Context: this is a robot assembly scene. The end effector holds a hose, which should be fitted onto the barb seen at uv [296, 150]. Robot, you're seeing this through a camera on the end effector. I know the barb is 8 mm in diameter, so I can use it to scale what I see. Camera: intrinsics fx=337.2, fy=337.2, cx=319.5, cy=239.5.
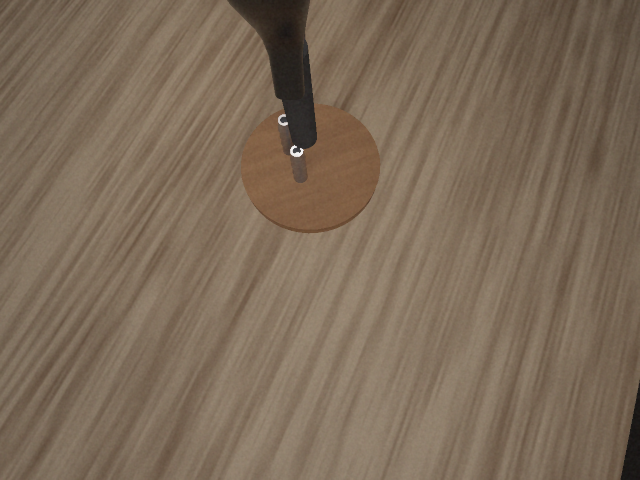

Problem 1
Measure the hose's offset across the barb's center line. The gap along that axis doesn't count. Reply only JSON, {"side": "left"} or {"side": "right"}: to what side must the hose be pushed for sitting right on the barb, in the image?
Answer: {"side": "left"}

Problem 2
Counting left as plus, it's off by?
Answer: -4.4 mm

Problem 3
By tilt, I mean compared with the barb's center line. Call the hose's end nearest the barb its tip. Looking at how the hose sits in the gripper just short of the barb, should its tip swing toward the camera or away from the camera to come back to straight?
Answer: Its tip should swing 2° toward the camera.

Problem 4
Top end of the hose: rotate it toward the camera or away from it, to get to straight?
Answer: Away

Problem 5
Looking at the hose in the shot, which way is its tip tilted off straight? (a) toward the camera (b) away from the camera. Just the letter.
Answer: b

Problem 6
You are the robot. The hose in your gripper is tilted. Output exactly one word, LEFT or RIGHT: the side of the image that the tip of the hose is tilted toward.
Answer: RIGHT

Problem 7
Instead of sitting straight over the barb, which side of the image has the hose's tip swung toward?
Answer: Right

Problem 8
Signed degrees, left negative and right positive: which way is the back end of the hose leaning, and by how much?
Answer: -2°

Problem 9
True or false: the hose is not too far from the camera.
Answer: False

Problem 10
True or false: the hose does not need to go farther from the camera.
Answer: True

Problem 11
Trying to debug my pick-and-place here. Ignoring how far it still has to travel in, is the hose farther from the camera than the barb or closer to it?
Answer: Farther
